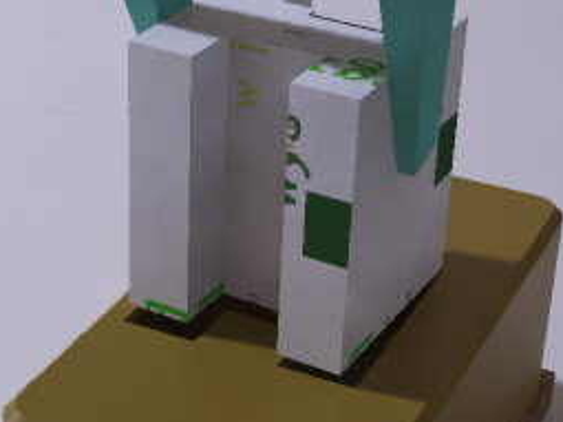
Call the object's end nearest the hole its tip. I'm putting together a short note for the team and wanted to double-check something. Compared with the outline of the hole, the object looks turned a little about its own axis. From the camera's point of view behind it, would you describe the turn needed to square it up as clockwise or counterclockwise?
Counterclockwise
